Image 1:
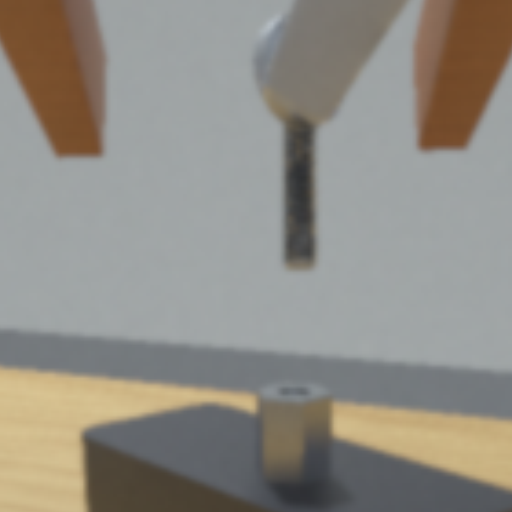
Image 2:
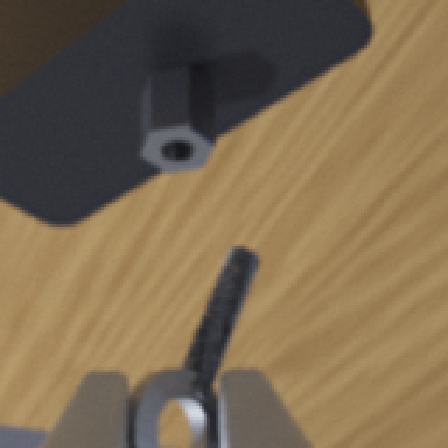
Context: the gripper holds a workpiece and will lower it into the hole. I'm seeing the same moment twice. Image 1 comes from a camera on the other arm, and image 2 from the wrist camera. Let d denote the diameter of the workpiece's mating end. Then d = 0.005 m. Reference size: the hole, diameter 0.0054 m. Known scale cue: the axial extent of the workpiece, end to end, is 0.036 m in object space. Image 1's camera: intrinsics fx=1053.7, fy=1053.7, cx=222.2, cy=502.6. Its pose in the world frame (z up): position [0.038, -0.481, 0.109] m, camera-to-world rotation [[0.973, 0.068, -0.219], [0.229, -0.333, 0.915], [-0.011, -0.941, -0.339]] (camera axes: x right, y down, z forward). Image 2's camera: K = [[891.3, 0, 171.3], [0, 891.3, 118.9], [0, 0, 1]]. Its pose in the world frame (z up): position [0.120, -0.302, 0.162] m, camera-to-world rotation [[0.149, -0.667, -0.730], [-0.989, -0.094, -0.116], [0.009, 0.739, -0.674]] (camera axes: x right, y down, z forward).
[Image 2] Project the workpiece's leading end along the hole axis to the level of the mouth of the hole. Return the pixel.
[236, 148]
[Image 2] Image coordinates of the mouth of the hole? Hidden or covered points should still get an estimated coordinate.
[178, 151]
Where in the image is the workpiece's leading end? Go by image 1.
[300, 266]
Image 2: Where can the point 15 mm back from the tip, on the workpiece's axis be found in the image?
[210, 343]
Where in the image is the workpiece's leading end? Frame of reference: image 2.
[244, 255]
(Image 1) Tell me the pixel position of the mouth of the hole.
[294, 391]
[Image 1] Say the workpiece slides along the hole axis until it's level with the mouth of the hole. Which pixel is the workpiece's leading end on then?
[298, 406]
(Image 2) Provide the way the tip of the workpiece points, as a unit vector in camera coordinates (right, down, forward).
[0.36, -0.70, 0.61]
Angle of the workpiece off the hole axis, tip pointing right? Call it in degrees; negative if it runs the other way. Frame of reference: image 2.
+22
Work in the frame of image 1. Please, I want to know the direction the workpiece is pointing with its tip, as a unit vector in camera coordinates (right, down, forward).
[0.00, 1.00, -0.03]
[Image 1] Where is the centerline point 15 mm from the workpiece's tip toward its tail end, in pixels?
[299, 163]
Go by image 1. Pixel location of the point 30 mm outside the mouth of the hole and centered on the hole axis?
[296, 193]
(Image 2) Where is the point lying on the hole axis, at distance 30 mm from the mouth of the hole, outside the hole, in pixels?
[181, 316]
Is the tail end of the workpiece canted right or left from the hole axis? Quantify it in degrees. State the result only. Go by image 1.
left, 1°
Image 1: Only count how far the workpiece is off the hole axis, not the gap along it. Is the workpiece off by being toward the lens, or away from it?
Toward the lens, 9.4 mm.
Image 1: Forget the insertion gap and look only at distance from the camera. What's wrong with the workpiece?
Too close to the camera.
